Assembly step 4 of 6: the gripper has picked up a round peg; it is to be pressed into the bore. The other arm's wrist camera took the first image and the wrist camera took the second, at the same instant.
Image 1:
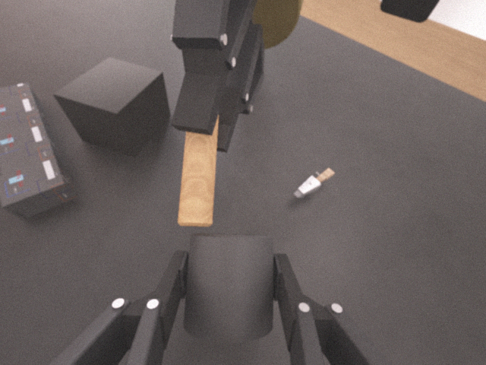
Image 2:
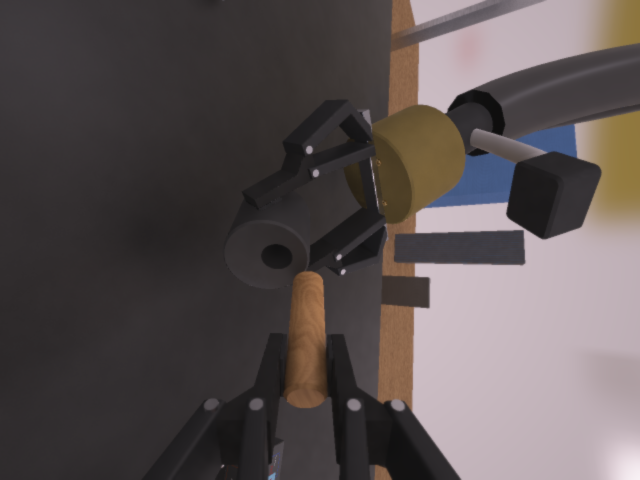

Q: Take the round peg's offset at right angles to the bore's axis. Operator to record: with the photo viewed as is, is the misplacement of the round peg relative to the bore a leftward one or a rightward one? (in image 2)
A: Rightward

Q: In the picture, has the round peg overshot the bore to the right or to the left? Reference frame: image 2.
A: It has overshot to the right.

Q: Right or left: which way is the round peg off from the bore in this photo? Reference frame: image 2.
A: It's off to the right.

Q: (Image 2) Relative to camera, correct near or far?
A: Near

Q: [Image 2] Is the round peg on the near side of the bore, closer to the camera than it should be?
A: No
